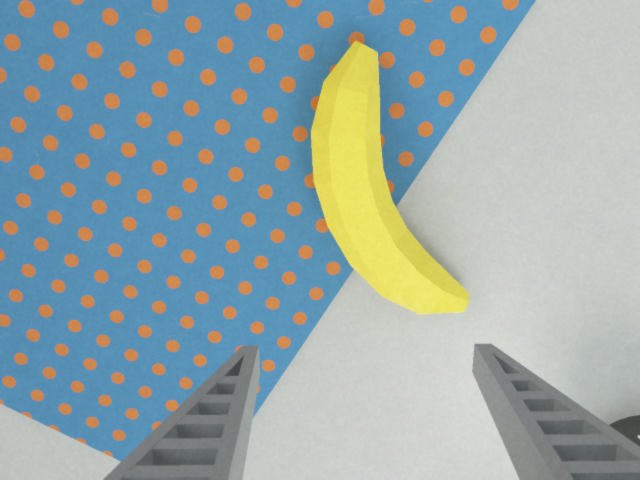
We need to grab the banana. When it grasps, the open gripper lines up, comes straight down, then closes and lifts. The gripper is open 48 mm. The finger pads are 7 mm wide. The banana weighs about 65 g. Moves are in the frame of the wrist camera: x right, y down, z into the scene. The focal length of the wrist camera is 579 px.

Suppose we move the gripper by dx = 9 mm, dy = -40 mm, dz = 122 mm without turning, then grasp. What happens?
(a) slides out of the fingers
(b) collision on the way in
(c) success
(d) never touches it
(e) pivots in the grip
a

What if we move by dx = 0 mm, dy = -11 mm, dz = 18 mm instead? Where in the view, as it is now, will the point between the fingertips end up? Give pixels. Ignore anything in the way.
(360, 302)

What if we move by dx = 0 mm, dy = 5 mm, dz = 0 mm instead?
(366, 379)
